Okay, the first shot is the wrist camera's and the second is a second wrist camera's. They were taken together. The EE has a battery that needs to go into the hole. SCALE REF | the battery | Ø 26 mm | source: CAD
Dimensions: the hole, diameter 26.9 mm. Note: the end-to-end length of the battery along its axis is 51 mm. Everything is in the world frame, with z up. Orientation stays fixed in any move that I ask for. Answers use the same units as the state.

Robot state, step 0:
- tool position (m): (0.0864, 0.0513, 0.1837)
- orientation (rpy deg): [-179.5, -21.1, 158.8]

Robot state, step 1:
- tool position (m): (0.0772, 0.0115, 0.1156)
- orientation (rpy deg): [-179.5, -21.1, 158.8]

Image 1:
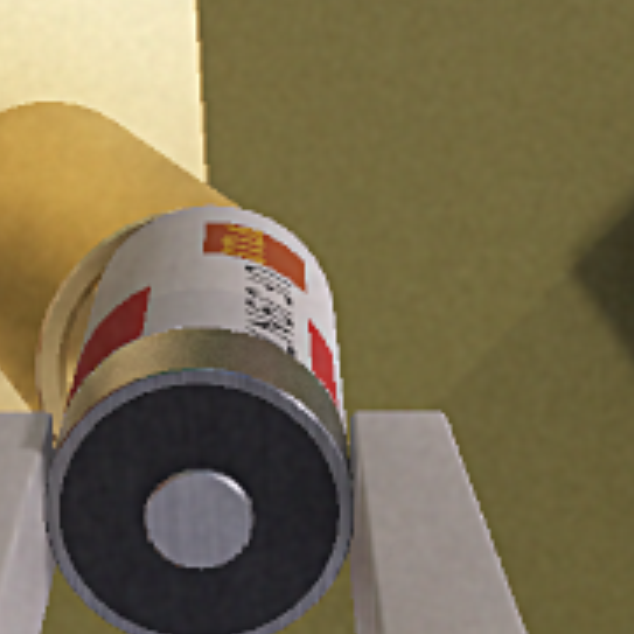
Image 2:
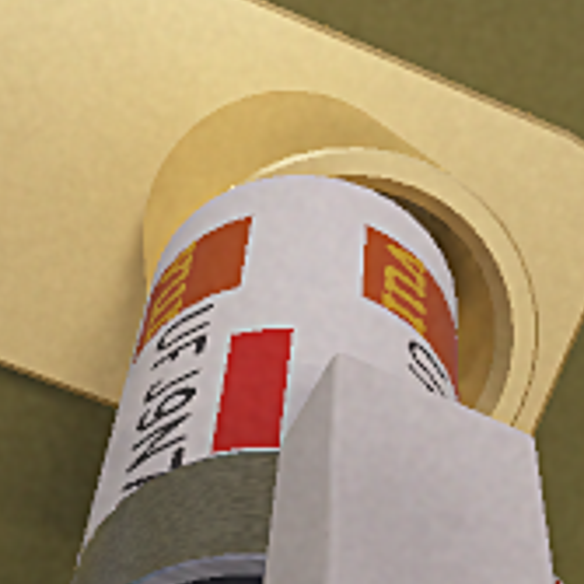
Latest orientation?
[-179.5, -21.1, 158.8]
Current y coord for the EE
0.0115
